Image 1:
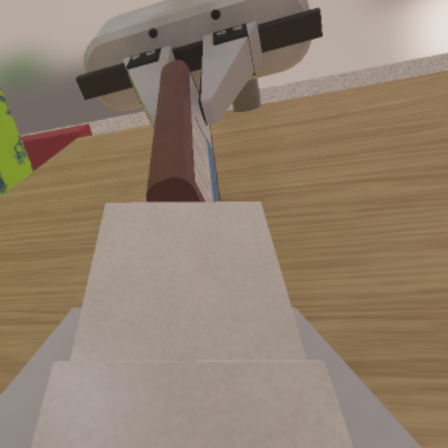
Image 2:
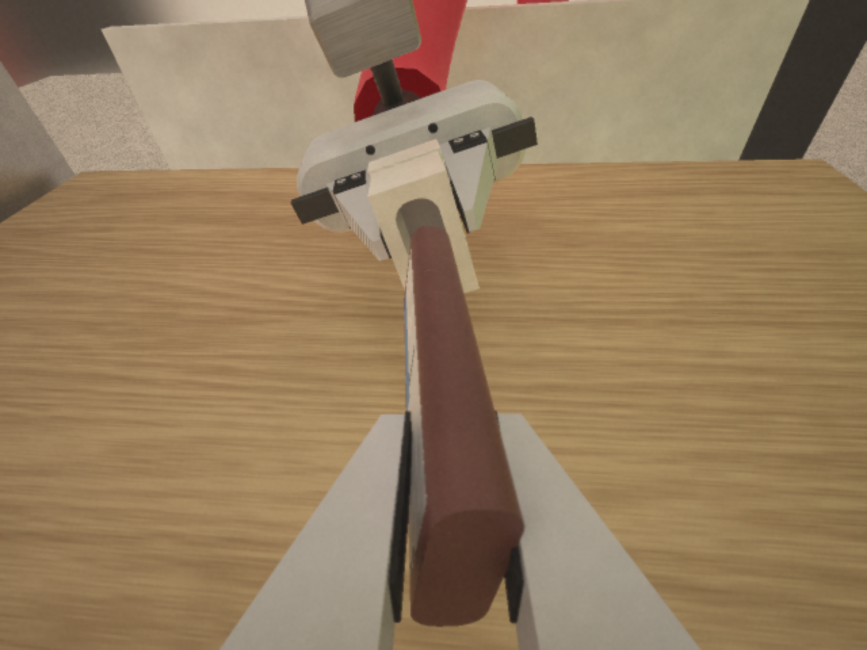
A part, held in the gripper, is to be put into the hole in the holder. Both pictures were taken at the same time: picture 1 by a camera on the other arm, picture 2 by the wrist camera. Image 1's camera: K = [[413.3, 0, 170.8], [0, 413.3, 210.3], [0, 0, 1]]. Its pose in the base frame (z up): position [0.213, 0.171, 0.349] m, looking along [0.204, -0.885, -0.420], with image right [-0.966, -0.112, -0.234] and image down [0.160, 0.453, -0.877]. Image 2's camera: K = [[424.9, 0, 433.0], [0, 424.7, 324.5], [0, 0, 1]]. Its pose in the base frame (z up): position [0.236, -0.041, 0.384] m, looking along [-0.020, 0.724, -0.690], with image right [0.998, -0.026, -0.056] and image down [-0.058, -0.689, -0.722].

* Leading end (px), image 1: (189, 228)
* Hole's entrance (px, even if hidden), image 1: (182, 291)
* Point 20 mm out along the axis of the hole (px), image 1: (181, 234)
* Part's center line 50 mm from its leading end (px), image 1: (186, 143)
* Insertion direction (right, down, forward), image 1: [0.00, 0.60, -0.80]
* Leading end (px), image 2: (425, 272)
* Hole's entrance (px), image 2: (427, 246)
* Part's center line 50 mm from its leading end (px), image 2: (437, 365)
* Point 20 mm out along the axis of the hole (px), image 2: (431, 268)
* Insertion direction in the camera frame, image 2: [-0.08, -0.54, 0.84]
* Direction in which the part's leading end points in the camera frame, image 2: [-0.07, -0.55, 0.83]
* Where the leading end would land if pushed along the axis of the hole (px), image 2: (422, 247)
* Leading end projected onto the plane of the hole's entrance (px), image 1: (192, 291)
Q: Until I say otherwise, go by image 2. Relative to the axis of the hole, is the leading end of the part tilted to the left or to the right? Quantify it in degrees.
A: Right, 0.7°
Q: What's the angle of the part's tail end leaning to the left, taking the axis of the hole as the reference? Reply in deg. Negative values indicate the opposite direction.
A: 0.7
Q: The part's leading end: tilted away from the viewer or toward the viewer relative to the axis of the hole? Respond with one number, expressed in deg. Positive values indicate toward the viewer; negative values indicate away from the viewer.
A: 0.9
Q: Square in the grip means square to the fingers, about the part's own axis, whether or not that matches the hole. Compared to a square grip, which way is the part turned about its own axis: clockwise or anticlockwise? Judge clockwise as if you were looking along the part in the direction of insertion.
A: Clockwise
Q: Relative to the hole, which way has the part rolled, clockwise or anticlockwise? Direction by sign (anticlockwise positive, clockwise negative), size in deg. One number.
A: -25.2
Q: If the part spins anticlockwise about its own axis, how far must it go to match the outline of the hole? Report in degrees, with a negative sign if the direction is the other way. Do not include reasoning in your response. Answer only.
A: 25.2
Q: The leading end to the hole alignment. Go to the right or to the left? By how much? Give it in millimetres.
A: Right, 2 mm
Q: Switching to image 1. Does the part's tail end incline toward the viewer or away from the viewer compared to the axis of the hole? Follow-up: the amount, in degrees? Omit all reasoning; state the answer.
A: Away, 0.8°
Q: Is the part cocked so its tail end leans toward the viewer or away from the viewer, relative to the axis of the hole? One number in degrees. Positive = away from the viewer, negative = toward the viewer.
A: 0.8
